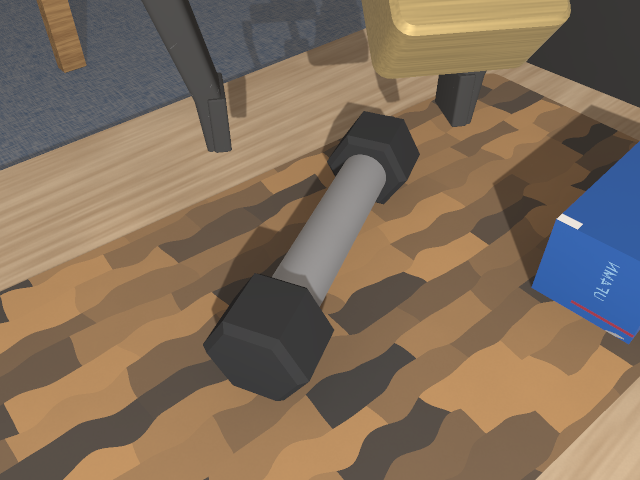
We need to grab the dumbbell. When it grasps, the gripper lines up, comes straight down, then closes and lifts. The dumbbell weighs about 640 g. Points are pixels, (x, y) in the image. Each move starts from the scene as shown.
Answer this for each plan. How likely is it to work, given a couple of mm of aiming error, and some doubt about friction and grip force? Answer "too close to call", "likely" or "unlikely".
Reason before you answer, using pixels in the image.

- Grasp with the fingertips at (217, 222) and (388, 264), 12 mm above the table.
Way in: clear.
The fingers overlap it by 20 mm from their tips.
Width at the pads: 23 mm
Once gripped, the pads press on it head-on.
Weight: about 640 g
Center of mass: (330, 233), 3 mm horizontally from the middle of where it's gripped
The pads can hold that.
Answer: likely

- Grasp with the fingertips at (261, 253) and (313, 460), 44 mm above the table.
Way in: clear.
Between the pads: nothing. They close 4 mm short of it.
Answer: unlikely

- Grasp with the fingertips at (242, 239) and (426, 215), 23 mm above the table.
Way in: clear.
The fingers overlap it by 9 mm from their tips.
They meet a corner or a slope.
That's too steep for friction to hold.
Answer: unlikely

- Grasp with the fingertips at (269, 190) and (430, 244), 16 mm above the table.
Way in: clear.
The fingers overlap it by 15 mm from their tips.
Width at the pads: 25 mm
Once gripped, the pads press on it head-on.
Weight: about 640 g
Center of mass: (330, 233), 18 mm horizontally from the middle of where it's gripped
The pads can hold that.
Answer: likely
